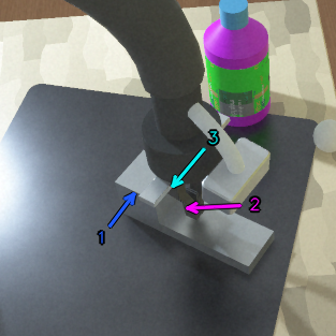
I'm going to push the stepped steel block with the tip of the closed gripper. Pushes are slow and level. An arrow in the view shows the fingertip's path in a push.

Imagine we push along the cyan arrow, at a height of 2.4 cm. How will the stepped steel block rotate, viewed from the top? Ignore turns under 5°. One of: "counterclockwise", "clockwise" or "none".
counterclockwise
